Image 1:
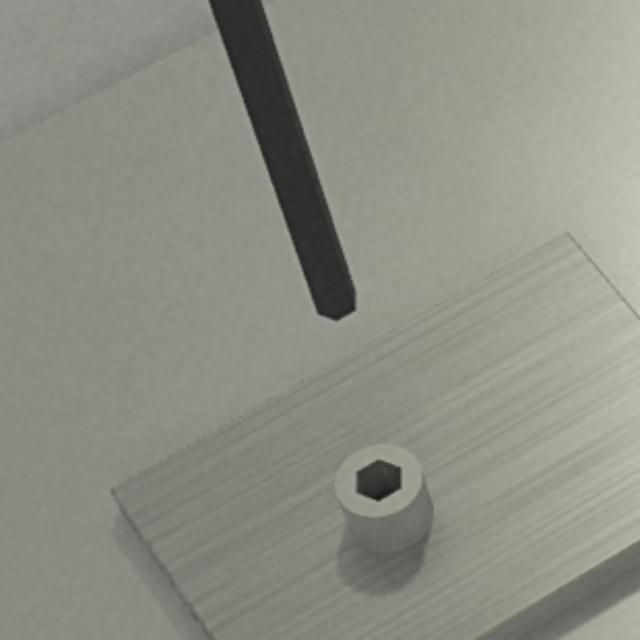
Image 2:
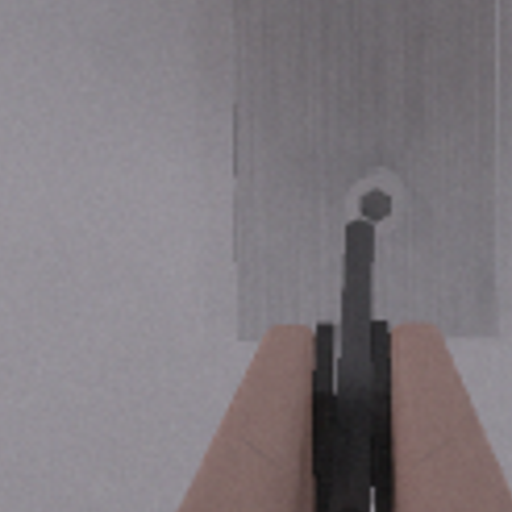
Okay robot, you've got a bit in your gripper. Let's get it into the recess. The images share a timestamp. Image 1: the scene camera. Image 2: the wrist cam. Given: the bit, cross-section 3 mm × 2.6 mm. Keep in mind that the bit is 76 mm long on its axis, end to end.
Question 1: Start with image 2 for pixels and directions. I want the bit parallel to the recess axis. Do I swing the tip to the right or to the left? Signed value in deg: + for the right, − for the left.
-0.5
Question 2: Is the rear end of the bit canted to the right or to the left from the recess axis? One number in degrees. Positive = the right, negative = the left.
-0.5
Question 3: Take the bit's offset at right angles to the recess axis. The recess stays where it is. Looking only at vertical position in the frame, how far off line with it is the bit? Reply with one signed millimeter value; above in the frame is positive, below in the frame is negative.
+1.6 mm
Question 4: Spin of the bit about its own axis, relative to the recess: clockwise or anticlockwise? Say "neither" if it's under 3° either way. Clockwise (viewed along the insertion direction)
neither
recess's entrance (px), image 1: [378, 480]
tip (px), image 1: [337, 305]
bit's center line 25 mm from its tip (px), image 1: [250, 46]
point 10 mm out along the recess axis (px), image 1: [350, 399]
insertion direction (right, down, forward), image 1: [0.05, 0.50, 0.86]
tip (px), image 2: [360, 232]
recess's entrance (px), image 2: [375, 205]
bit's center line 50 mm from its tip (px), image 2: [354, 398]
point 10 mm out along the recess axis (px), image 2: [376, 229]
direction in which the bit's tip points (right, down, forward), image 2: [0.00, -0.17, 0.99]
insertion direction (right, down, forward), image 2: [-0.01, -0.17, 0.99]
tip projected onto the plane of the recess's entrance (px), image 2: [360, 190]
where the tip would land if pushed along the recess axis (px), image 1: [387, 454]
